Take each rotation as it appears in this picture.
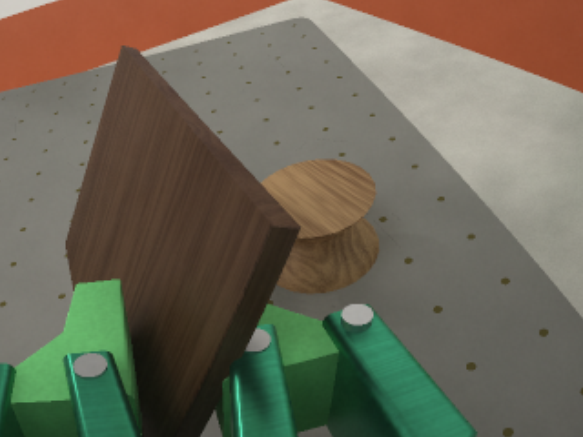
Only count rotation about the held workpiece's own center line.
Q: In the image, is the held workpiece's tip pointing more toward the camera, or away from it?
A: away
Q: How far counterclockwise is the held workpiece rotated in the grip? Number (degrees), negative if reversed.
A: -23
